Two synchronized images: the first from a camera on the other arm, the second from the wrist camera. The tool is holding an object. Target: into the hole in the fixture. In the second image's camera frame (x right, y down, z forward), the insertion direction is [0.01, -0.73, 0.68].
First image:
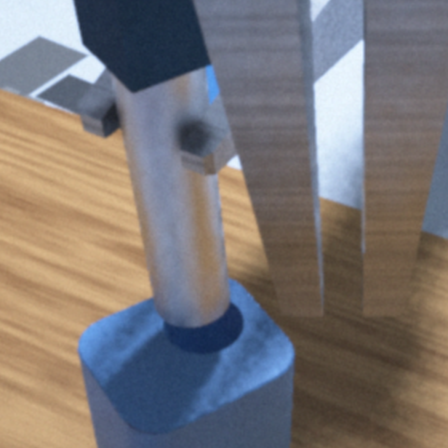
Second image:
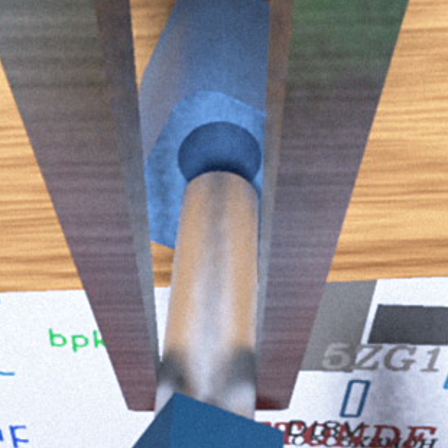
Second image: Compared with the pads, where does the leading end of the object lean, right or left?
Right
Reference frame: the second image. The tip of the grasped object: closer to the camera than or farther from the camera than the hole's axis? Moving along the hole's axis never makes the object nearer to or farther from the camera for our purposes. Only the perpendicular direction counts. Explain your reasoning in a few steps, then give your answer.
The second image: leading end at (219, 204), hole at (219, 159)
The first image: leading end at (192, 299), hole at (203, 323)
Let g be the gap along the axis, d the offset away from the second image's camera, and s the offset to the right in the second image
s ≈ -0.1 mm
In the second image it looks 10.2 mm out along the axis: 0.53 g + 0.85 d = 10.2
In the first image it looks 6.0 mm out along the axis: 0.67 g - 0.62 d - 0.41 s = 6.0
Solving: g = 12.7 mm, d = 4.1 mm
Final answer: Farther
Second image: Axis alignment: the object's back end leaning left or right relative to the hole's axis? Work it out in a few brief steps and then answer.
Leading end at (219, 204)
50 mm back along its center line: (208, 363)
If it were straight, that would be at (221, 358)
The difference has a component of 13.4 px left
At about 5.2 px/mm, that's 13.4 / 5.2 = 2.6 mm
Its back end leans asin(2.6 / 50) = 3° that way, so its leading end points right
Final answer: Left
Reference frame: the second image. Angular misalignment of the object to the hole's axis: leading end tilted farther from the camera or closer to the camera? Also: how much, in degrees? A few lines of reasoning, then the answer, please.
Leading end at (219, 204)
50 mm back along its center line: (208, 363)
If it were straight, that would be at (221, 358)
The difference has a component of 4.8 px farther from the camera
At about 3.55 px/mm, that's 4.8 / 3.55 = 1.4 mm
Its back end leans asin(1.4 / 50) = 2° that way, so its leading end points closer to the camera
Final answer: Closer, 2°
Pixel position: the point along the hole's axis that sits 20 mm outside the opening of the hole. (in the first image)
(200, 267)
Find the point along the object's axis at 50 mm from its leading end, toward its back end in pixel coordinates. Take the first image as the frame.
(167, 130)
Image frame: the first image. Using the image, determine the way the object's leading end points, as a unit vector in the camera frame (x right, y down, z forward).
[0.00, 0.72, 0.69]
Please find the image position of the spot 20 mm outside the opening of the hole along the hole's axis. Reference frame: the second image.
(220, 208)
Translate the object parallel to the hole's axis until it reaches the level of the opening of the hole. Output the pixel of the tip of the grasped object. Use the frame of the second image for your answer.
(219, 174)
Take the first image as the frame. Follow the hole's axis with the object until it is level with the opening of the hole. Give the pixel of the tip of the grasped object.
(194, 333)
